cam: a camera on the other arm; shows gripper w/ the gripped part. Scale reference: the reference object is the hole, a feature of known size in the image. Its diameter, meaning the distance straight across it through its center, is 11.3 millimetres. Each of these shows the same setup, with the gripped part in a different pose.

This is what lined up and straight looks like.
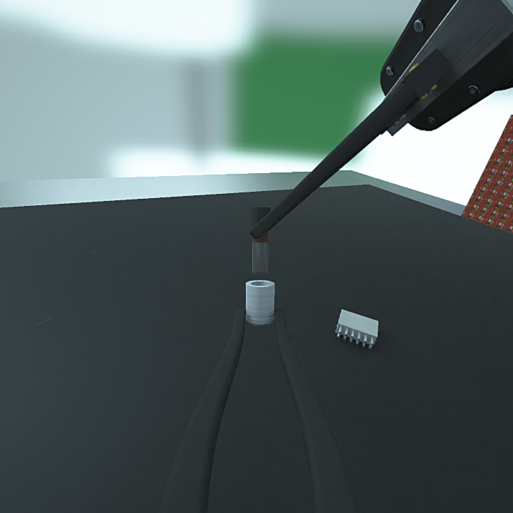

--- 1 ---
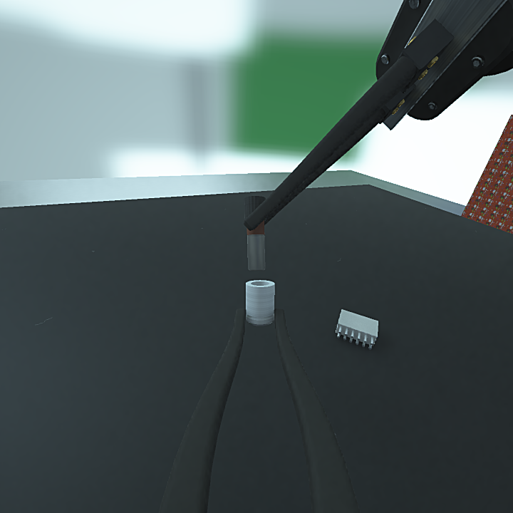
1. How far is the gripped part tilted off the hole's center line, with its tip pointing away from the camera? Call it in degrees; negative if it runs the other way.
-9
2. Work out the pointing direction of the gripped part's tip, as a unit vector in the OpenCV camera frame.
[0.03, 1.00, -0.01]
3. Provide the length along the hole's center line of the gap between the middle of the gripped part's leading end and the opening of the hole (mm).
10.9

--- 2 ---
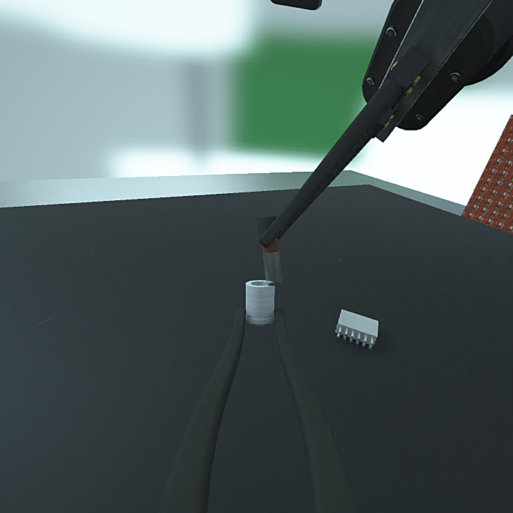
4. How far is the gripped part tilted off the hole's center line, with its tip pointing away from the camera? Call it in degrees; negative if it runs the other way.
-1
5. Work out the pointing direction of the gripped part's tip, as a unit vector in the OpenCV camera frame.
[0.12, 0.99, 0.12]
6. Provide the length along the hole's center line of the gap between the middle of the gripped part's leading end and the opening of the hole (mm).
0.7

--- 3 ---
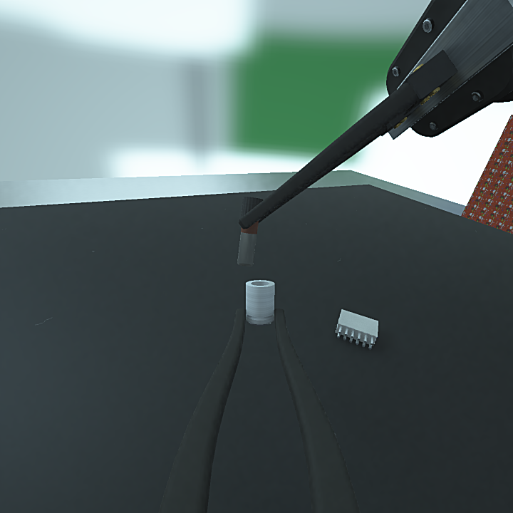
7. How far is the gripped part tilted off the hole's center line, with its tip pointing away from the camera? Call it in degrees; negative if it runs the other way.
1
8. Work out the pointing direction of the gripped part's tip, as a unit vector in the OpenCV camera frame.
[-0.13, 0.98, 0.15]
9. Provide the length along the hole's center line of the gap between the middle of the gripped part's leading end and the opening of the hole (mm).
11.6

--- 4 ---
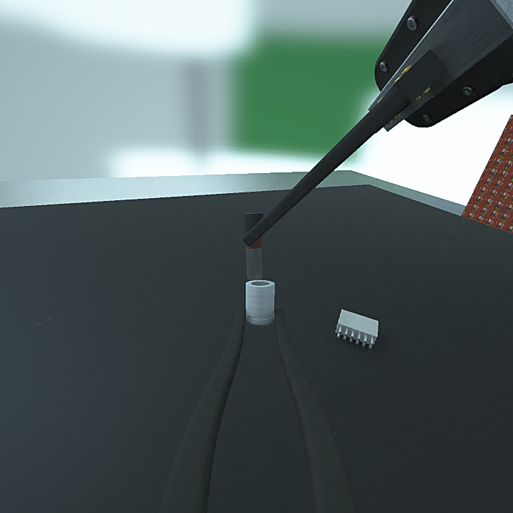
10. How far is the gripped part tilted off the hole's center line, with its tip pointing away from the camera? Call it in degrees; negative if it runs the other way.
3
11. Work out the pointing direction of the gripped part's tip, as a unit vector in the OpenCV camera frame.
[0.02, 0.98, 0.20]
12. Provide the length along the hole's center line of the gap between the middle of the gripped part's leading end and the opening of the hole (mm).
2.9
